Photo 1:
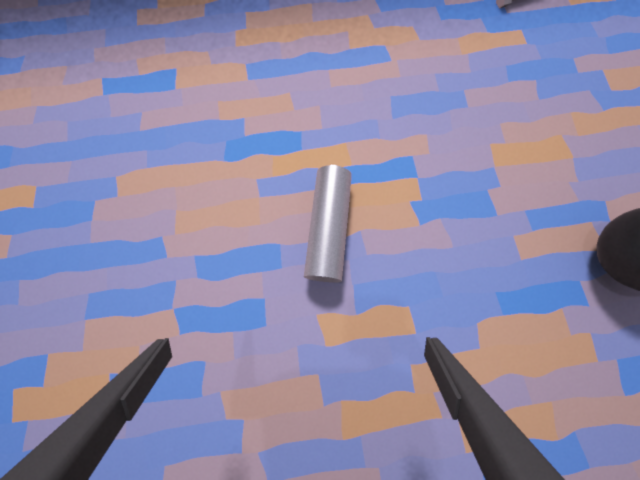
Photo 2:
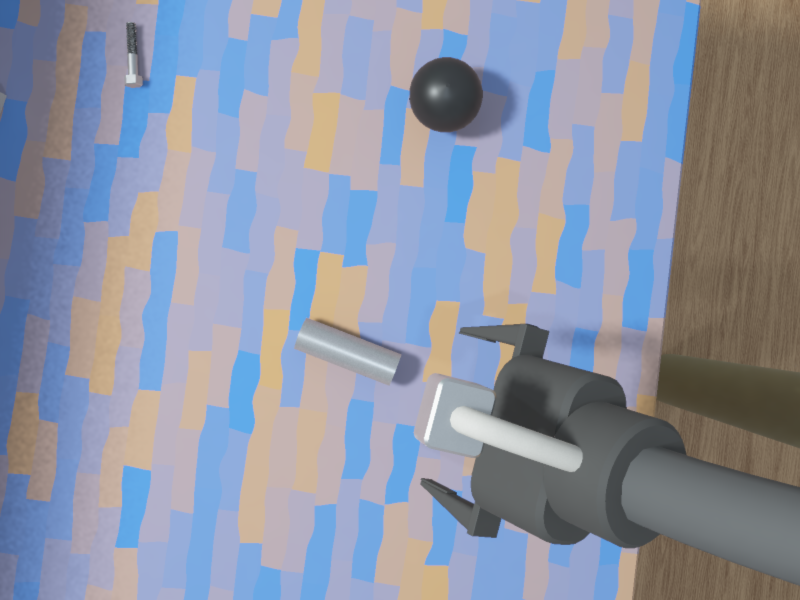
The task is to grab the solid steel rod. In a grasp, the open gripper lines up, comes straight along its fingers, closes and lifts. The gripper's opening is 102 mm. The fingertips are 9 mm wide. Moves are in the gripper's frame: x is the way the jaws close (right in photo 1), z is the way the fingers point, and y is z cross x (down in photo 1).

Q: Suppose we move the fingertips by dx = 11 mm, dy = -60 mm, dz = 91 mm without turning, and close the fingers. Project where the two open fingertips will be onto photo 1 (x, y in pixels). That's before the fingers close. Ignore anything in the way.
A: (240, 167) and (407, 166)

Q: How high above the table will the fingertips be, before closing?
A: 54 mm

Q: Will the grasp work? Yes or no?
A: No
